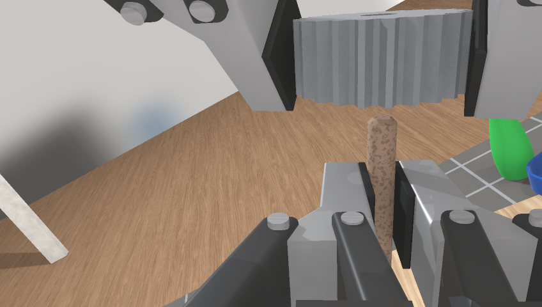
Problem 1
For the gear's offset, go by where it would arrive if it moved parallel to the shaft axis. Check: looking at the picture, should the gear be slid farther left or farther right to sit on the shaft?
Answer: Farther right
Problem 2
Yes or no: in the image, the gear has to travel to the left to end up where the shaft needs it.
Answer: No
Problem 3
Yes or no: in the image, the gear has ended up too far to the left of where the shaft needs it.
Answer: Yes
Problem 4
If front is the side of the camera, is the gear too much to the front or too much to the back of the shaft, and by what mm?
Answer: Too much to the front, 7.3 mm.
